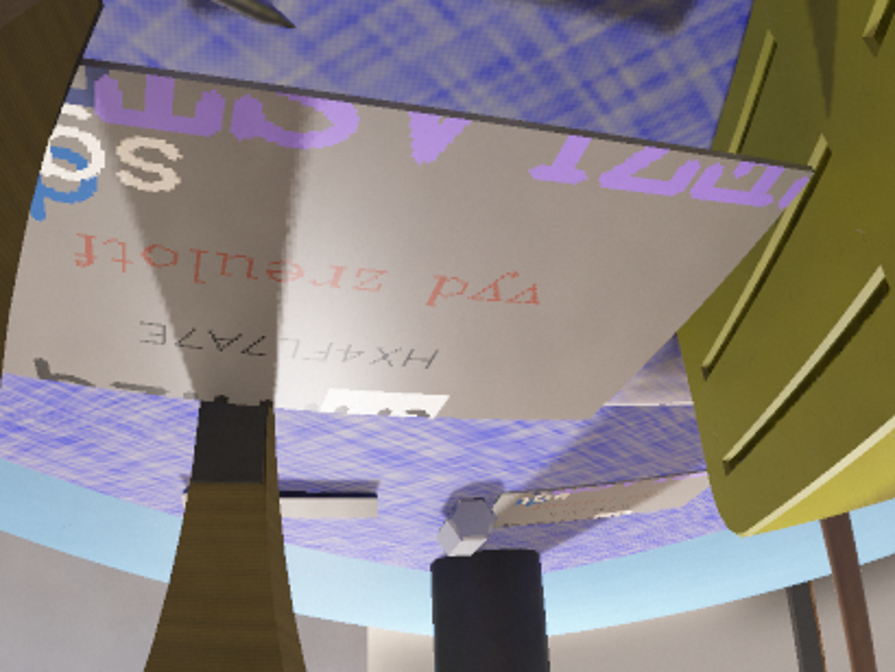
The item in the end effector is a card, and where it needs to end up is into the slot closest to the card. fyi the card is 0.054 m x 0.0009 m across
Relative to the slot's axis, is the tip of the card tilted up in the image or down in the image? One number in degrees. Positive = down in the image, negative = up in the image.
8.4
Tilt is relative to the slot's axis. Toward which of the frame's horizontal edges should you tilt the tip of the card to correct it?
Toward the top edge
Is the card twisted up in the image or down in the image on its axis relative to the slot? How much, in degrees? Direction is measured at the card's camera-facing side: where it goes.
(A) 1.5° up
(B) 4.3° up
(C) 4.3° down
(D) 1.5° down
B
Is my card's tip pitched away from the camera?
Yes.
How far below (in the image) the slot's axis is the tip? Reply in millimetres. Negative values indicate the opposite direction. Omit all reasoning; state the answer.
2.8
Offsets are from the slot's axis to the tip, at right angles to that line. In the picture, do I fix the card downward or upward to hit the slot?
Fix it upward in the picture.
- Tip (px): (685, 318)
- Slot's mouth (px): (754, 285)
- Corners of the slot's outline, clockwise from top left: (819, 148), (824, 159), (706, 374), (704, 366)
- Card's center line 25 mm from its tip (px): (499, 309)
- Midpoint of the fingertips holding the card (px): (163, 247)
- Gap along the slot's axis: 10.4 mm
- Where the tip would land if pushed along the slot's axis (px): (761, 306)
